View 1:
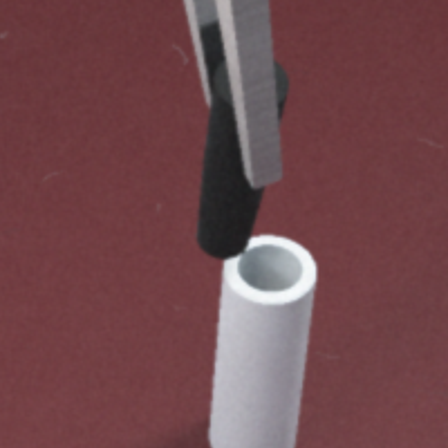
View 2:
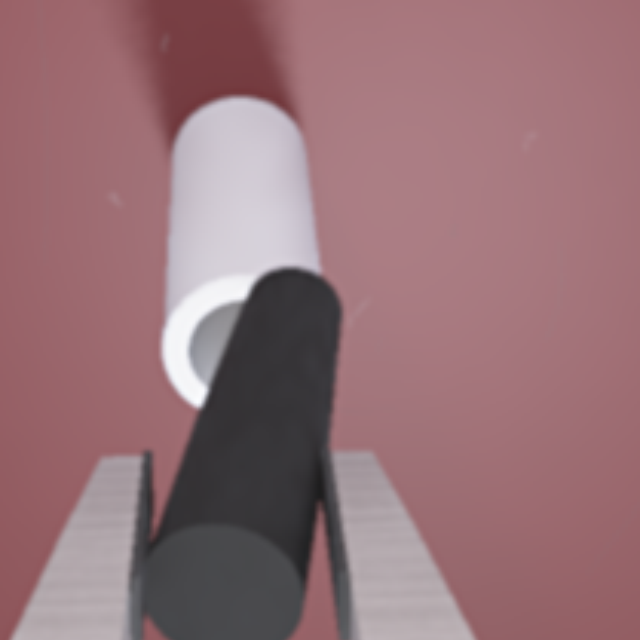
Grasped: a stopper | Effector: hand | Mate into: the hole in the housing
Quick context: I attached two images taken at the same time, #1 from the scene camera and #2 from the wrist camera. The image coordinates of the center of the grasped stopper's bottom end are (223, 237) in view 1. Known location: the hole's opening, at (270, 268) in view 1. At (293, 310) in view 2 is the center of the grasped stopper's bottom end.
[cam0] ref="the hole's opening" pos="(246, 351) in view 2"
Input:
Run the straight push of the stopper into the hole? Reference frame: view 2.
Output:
Not yet. Swing the stopper's back end 9° to the right, pivoting on its tip. Shift the stopper 5.0 mm to the left and 7.7 mm away from the viewer. Then push it straight in.
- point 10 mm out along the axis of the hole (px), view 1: (274, 230)
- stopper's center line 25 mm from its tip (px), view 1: (238, 155)
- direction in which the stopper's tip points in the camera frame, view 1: [-0.05, 0.56, 0.83]
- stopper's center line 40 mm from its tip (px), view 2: (233, 549)
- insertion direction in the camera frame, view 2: [-0.02, -0.39, 0.92]
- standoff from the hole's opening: 6.1 mm
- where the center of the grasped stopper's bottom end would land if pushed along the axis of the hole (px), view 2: (290, 282)
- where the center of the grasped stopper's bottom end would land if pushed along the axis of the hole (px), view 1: (221, 260)
